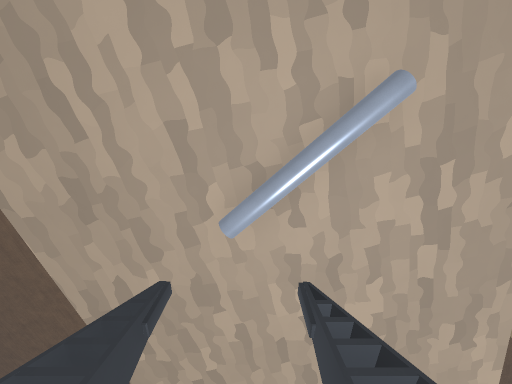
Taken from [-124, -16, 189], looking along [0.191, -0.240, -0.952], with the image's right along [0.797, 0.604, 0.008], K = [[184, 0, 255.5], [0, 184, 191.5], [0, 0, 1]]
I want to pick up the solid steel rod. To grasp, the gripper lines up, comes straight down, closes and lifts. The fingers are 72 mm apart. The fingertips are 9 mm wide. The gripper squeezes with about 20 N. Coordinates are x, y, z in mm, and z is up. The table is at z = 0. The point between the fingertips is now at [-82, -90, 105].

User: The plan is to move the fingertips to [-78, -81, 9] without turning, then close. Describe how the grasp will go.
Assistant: It swings in the fingers, since they grip too far from its center of mass.

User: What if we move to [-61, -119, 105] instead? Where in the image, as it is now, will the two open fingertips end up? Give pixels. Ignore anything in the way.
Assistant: [178, 331] and [292, 332]

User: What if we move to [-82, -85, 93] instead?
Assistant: [183, 267] and [298, 268]

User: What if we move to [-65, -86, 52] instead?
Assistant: [217, 244] and [301, 245]

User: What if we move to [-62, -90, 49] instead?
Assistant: [219, 247] and [301, 247]
